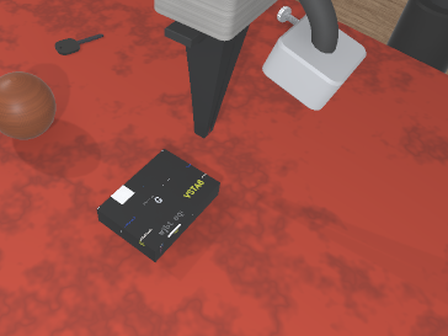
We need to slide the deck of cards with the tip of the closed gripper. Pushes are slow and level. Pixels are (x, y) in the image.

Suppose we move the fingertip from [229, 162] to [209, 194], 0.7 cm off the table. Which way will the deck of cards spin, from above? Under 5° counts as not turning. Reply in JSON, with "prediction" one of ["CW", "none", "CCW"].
{"prediction": "CW"}
